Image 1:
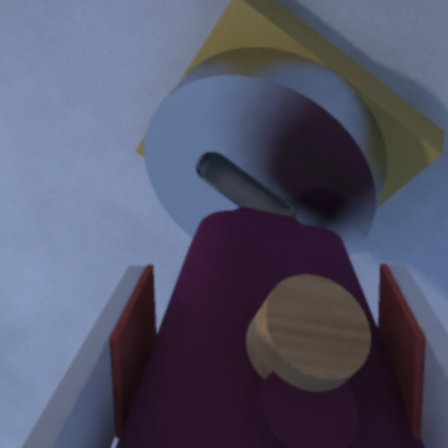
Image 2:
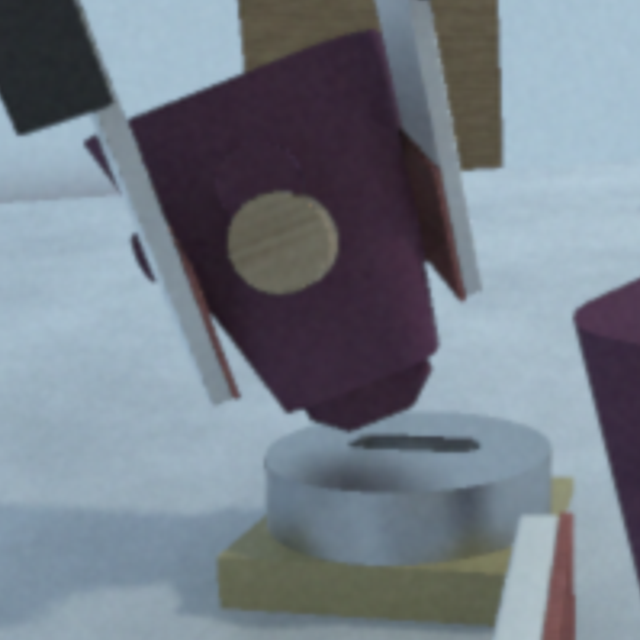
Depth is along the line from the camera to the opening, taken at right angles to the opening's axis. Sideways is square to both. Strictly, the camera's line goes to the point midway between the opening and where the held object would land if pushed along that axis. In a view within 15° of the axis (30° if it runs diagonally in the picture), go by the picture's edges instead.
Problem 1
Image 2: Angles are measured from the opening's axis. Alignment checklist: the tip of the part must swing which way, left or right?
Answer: left
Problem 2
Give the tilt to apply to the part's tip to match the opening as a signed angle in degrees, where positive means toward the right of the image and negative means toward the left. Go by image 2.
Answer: -21°
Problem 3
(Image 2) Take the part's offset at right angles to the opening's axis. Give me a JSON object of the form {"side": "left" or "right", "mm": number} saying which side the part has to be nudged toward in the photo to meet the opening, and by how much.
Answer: {"side": "right", "mm": 6.0}
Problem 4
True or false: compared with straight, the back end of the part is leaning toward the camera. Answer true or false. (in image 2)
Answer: false
